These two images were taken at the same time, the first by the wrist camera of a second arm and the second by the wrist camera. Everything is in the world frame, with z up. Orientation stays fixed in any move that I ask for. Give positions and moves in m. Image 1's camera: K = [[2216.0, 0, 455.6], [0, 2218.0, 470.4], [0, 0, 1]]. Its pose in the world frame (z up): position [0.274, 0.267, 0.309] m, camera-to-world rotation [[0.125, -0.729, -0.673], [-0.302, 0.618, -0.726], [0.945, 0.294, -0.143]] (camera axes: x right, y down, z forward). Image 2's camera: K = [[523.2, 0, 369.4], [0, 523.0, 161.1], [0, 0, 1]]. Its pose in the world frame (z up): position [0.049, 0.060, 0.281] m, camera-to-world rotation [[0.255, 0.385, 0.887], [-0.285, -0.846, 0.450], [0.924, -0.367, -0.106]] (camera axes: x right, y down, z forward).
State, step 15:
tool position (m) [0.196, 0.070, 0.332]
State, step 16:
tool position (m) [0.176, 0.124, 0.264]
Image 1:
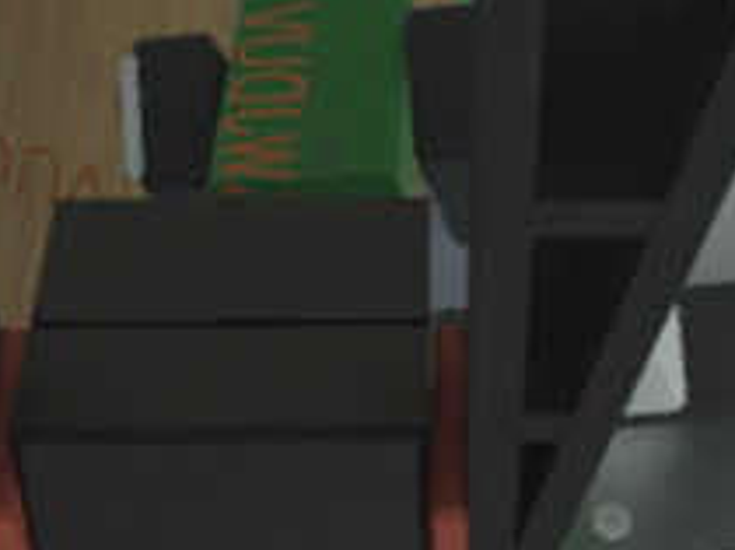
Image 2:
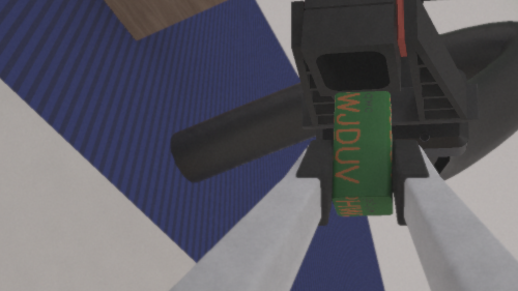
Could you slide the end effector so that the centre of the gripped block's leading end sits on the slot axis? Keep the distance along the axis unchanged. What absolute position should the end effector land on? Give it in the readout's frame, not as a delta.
[0.178, 0.125, 0.260]
